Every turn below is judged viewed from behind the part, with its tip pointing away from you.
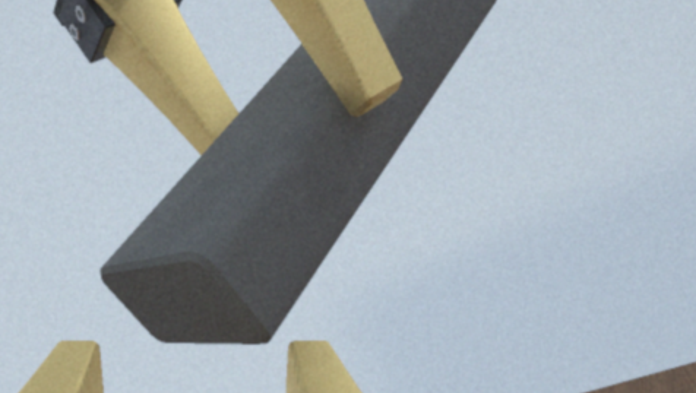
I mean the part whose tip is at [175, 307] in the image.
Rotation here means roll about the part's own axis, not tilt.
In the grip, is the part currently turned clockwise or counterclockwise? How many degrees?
Counterclockwise, 18.1 deg

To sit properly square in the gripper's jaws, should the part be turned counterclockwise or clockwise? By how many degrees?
Clockwise, 18.1 deg
